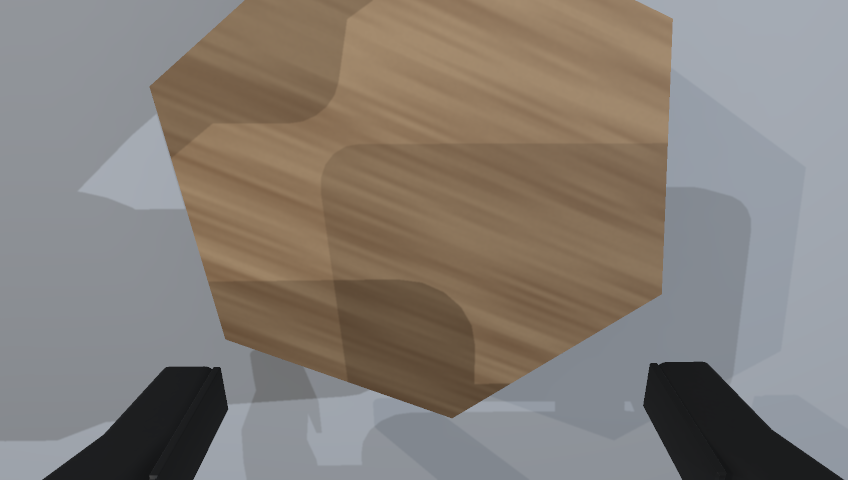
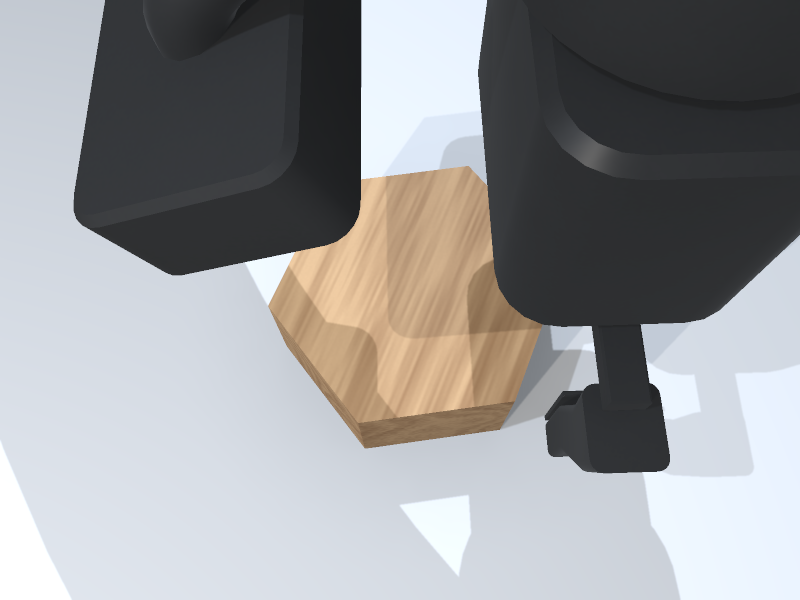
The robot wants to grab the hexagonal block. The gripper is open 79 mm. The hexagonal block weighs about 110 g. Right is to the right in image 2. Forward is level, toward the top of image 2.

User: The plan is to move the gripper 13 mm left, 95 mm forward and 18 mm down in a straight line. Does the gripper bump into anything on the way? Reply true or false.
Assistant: true
